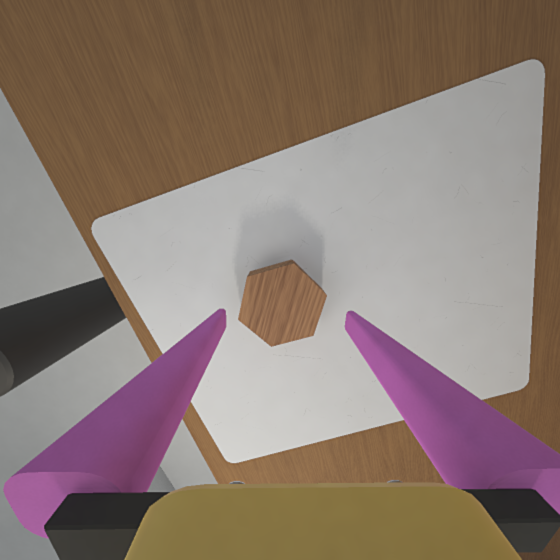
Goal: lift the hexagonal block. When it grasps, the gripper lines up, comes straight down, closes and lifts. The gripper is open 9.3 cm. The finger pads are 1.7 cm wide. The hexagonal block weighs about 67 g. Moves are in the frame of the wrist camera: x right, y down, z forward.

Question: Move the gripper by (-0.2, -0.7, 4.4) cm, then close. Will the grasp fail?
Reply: No

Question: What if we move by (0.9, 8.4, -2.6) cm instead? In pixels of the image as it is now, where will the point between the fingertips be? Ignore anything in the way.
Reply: (302, 456)

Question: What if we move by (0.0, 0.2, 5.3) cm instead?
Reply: (284, 310)

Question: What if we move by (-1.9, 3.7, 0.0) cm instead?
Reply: (261, 366)

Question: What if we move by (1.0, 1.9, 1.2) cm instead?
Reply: (298, 338)
